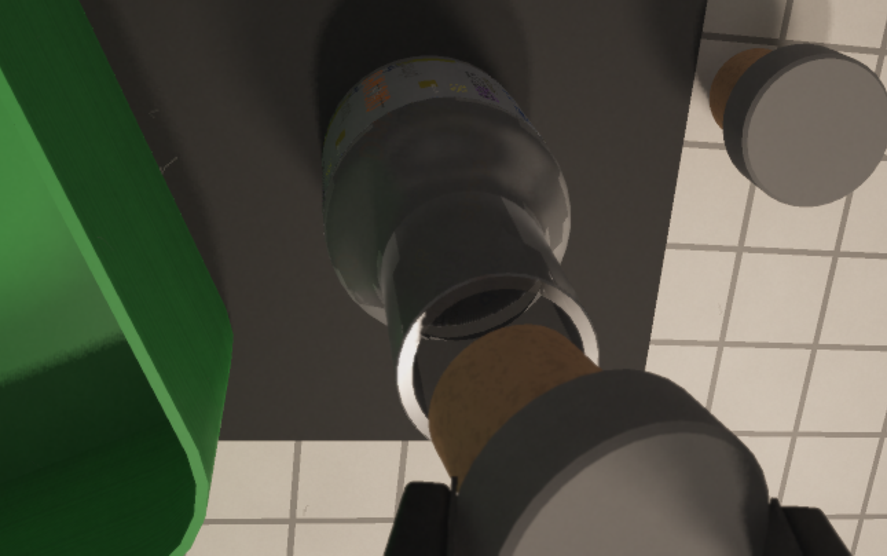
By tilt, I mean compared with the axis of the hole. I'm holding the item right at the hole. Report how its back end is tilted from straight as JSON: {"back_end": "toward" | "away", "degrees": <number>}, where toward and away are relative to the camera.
{"back_end": "away", "degrees": 5}
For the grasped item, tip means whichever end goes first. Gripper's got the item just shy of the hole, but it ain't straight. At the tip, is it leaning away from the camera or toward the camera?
Toward
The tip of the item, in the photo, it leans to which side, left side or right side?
left
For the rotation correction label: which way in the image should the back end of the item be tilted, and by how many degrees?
Left, 12°
